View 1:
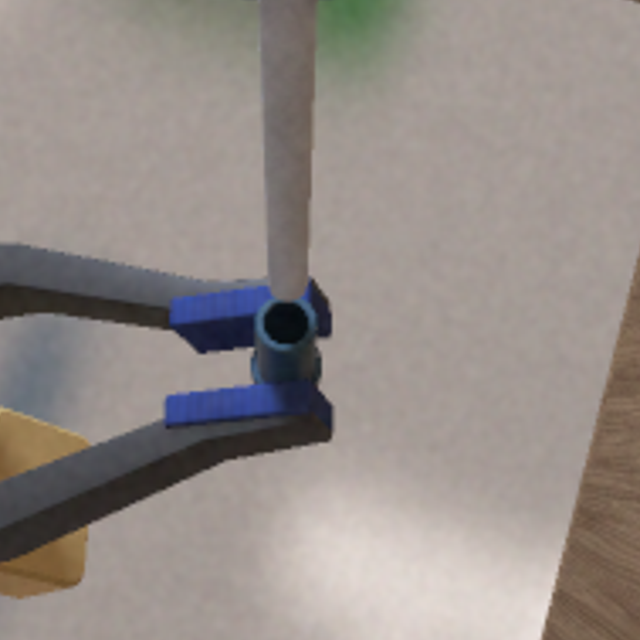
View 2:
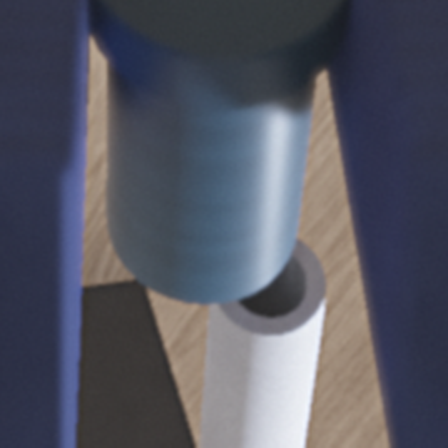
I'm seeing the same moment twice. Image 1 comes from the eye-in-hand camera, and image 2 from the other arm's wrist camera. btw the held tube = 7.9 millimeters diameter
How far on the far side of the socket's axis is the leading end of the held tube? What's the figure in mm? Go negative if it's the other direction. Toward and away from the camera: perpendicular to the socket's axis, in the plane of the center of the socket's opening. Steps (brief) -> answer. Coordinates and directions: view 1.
View 1: tip at (287, 282), socket at (286, 322)
View 2: tip at (268, 281), socket at (201, 217)
Let g be the gap along the axis, d the offset away from view 1's camera, and s the offset to the right in view 1
s ≈ 0.3 mm
In view 1 it looks 7.7 mm out along the axis: 0.39 g + 0.92 d = 7.7
In view 2 it looks 3.8 mm out along the axis: 0.53 g - 0.07 d - 0.84 s = 3.8
Solving: g = 8.3 mm, d = 4.9 mm
Final answer: 4.9

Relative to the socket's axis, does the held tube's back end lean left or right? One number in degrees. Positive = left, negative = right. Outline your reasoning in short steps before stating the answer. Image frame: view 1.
Tip at (287, 282)
50 mm back along its center line: (287, 150)
If it were straight, that would be at (287, 150)
The difference has a component of 0.0 px left
At about 6.22 px/mm, that's 0.0 / 6.22 = 0.0 mm
Its back end leans asin(0.0 / 50) = 0° that way
Final answer: 0

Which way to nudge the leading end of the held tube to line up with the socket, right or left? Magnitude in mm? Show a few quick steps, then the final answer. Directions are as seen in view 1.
Tip at (287, 282), socket at (286, 322)
Gap along the axis ≈ 8.2 mm
Pushed straight in, it lands at (287, 299)
Its miss has a component of 1.5 px right
Scale that way ≈ 4.94 px/mm
Offset = 1.5 / 4.94 = 0.3 mm
Final answer: Left, 0.3 mm
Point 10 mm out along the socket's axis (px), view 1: (286, 302)
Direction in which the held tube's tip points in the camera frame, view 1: [0.00, 0.55, 0.84]
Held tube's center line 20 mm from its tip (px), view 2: (252, 424)
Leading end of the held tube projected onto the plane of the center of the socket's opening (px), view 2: (276, 213)

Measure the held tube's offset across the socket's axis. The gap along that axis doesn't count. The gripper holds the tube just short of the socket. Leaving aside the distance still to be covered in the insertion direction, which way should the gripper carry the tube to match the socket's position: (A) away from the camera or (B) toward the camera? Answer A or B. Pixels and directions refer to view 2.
B

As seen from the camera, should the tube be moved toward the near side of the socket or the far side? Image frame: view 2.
near
